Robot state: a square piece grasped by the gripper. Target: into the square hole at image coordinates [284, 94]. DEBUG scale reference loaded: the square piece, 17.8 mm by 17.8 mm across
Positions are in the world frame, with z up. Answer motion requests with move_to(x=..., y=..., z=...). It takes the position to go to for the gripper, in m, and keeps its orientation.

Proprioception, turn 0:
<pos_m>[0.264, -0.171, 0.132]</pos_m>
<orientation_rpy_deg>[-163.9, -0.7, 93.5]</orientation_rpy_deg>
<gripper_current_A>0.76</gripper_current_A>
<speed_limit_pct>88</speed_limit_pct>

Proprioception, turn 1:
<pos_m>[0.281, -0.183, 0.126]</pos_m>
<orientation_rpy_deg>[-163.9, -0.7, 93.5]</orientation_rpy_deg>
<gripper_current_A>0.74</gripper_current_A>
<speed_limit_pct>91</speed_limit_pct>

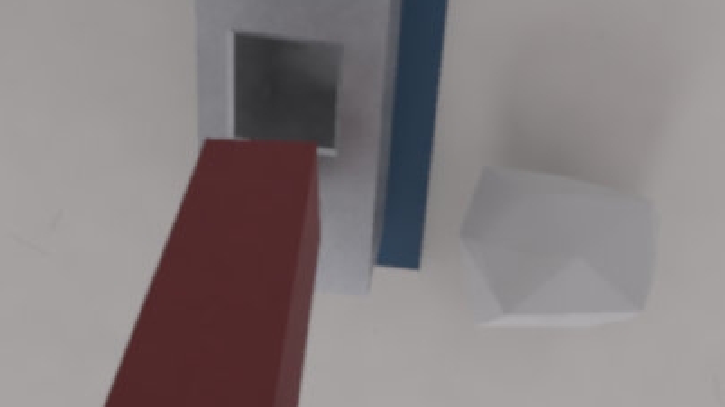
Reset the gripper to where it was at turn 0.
move_to(x=0.264, y=-0.171, z=0.132)
